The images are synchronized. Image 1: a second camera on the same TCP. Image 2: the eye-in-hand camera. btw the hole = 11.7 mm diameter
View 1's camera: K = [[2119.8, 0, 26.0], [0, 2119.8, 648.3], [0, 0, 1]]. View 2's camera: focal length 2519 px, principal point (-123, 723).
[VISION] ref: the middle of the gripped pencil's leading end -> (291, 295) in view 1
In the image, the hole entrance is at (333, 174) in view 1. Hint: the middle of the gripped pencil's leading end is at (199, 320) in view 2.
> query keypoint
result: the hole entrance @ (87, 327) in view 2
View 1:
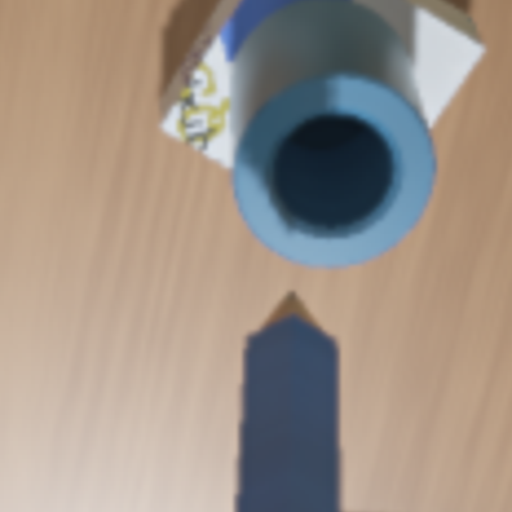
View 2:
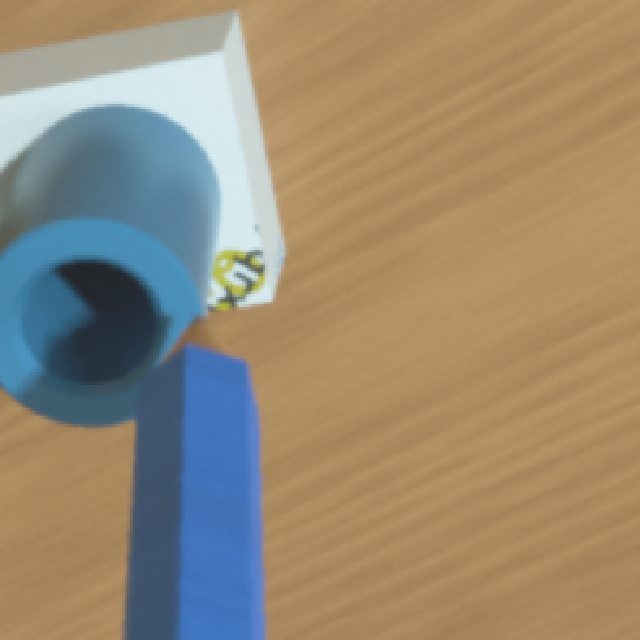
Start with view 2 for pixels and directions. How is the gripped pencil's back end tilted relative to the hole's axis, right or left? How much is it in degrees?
right, 3 deg

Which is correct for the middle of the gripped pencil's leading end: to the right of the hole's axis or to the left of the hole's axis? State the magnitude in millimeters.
right, 9.1 mm

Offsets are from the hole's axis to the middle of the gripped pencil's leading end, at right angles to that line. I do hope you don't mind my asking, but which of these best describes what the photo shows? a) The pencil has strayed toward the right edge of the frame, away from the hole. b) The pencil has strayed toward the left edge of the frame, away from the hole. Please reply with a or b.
a

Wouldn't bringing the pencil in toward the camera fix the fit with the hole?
No
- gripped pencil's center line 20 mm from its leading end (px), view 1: (289, 391)
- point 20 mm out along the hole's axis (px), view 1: (345, 250)
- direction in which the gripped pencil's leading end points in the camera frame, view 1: [0.11, -0.56, 0.82]
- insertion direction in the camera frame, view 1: [0.07, -0.53, 0.84]
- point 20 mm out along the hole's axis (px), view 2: (61, 436)
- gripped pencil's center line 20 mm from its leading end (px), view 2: (198, 435)
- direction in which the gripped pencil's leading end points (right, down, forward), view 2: [0.11, -0.56, 0.82]
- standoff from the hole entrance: 6.5 mm
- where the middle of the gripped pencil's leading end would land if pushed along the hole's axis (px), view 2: (204, 287)
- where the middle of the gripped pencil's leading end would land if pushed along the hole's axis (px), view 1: (288, 270)

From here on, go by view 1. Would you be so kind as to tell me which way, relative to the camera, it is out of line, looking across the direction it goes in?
Away from the camera

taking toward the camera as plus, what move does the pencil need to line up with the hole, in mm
+9.2 mm
